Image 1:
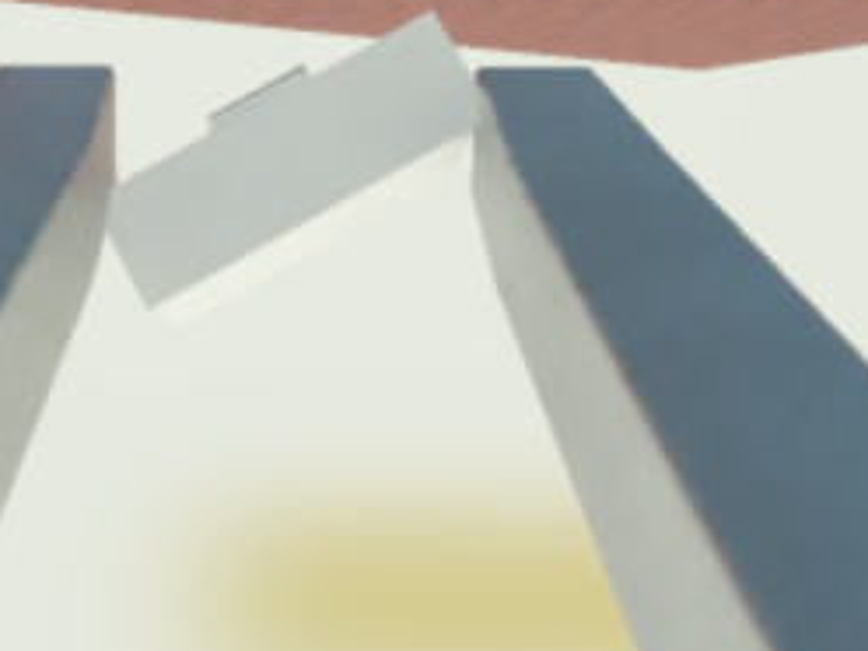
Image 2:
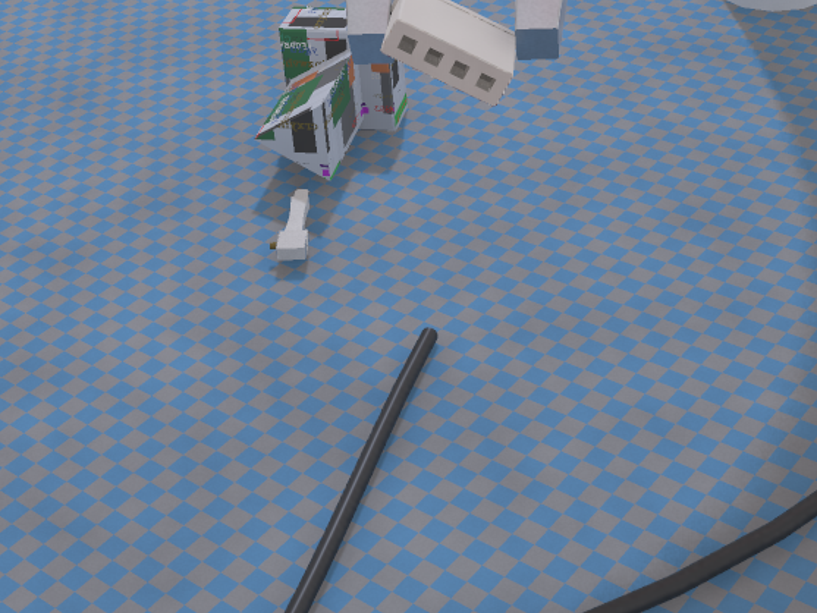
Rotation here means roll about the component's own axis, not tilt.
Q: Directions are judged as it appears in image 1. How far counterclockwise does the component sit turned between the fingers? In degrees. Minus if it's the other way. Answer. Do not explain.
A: 29.6

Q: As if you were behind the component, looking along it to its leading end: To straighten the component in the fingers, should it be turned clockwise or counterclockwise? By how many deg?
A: 29.6 degrees clockwise

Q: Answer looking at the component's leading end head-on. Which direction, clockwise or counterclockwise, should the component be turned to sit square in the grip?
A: Counterclockwise

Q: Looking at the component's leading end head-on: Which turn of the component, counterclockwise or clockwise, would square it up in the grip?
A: Counterclockwise

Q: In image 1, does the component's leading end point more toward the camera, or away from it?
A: Away
